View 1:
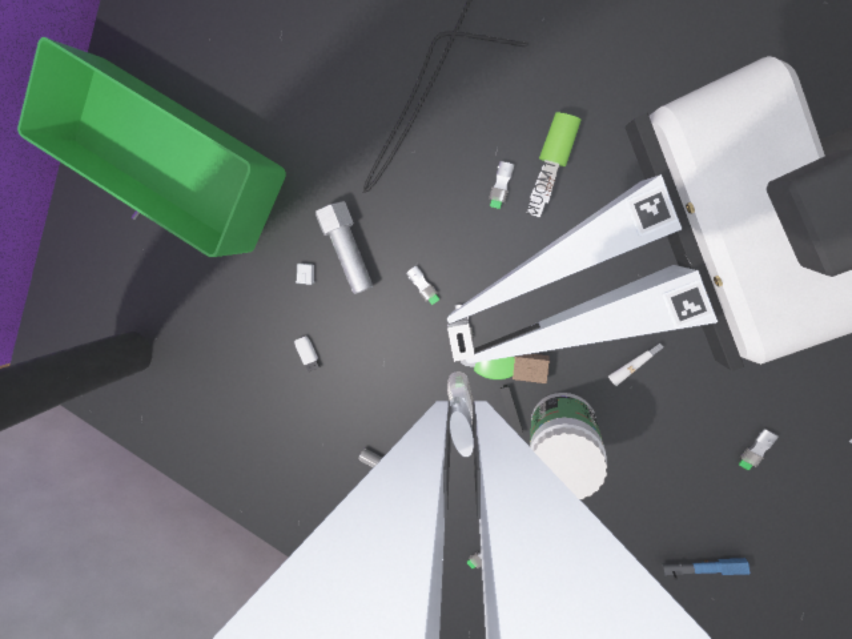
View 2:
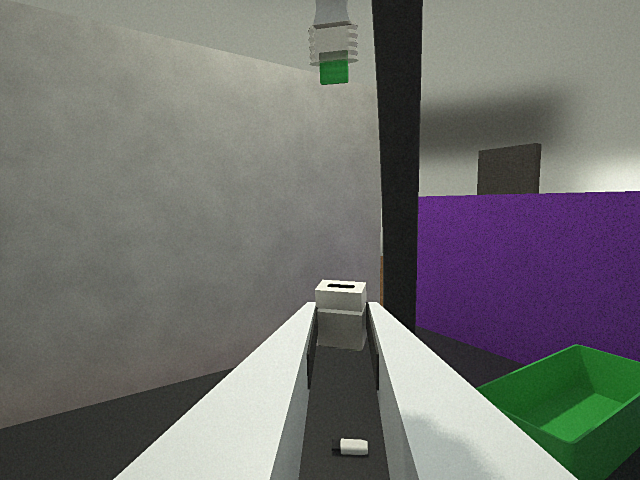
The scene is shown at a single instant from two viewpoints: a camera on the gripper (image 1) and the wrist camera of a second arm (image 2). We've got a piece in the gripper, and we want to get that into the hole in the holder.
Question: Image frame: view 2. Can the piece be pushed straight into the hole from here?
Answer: Not yet. Turn the piece 2.8 degrees clockwise, as seen from its tail end. Then push it straight in.
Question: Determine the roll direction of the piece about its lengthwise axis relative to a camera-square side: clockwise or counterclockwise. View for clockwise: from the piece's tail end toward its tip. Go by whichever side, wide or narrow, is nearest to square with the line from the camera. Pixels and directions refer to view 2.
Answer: Clockwise
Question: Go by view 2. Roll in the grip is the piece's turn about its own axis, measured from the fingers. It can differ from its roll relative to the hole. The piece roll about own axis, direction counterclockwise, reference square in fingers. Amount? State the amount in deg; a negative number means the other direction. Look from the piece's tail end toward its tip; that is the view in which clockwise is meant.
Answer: 13.3
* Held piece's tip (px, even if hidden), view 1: (461, 387)
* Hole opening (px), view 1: (461, 342)
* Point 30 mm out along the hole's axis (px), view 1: (461, 358)
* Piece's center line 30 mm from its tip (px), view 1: (461, 421)
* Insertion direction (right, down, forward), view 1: [0.07, -0.18, 0.98]
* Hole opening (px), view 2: (340, 286)
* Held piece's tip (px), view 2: (334, 83)
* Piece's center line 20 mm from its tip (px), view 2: (332, 13)
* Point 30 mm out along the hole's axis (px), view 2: (338, 206)
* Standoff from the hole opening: 69.7 mm
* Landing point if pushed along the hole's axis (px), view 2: (341, 286)
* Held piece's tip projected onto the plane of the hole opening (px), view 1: (461, 342)
